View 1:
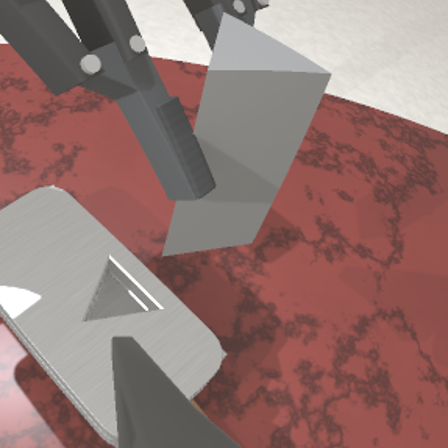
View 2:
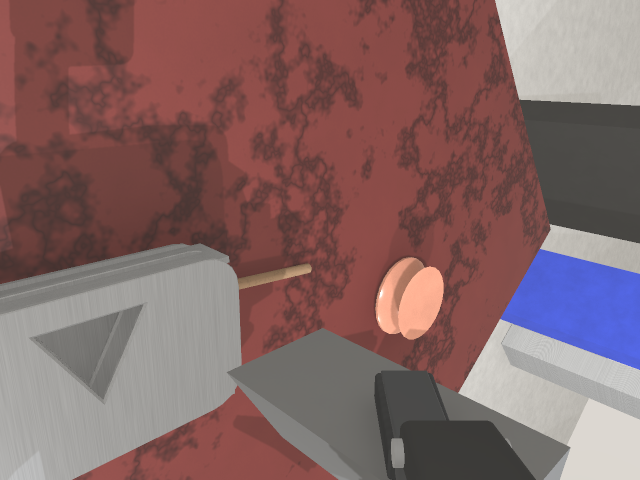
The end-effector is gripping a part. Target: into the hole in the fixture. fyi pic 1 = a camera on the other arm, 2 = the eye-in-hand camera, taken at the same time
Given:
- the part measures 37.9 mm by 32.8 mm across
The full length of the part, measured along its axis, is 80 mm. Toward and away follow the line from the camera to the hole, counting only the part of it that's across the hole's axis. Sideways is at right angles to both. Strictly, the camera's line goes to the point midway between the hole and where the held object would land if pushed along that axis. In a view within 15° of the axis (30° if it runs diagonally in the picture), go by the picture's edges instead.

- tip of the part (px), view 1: [199, 227]
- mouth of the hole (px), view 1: [118, 294]
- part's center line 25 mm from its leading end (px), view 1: [214, 184]
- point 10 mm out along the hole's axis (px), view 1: [119, 285]
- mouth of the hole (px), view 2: [97, 348]
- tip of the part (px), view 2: [279, 379]
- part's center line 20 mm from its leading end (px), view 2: [323, 407]
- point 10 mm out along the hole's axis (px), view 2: [107, 358]
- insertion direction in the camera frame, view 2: [-0.69, -0.23, 0.68]
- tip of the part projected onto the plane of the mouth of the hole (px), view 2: [158, 299]
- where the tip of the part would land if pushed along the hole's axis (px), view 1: [168, 314]

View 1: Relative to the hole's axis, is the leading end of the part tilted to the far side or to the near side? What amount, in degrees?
1 degree to the near side

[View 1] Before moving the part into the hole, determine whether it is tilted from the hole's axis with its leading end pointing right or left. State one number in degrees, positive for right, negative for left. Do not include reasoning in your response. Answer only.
0

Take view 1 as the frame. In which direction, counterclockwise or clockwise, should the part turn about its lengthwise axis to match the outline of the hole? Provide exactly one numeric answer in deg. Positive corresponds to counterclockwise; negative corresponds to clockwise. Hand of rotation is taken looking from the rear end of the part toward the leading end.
-1

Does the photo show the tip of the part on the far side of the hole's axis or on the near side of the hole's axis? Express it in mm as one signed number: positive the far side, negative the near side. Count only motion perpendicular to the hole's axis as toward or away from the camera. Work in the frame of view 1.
-5

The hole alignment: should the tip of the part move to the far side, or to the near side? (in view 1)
far side
